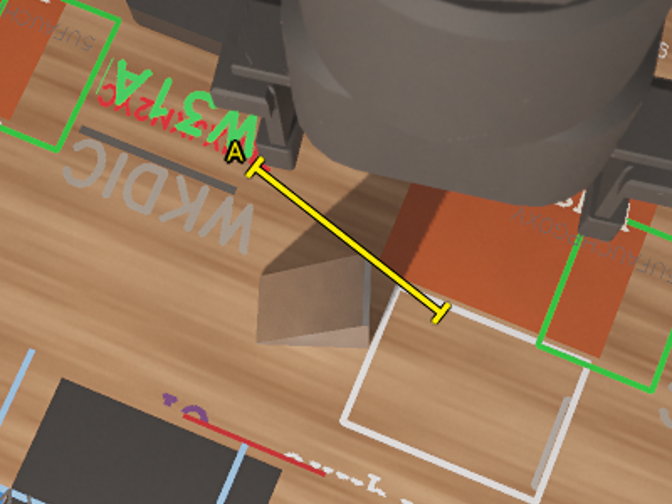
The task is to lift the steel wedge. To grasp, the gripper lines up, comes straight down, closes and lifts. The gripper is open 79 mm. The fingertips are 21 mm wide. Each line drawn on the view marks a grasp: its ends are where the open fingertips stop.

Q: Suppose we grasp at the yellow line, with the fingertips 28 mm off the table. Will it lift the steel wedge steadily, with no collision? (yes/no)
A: no
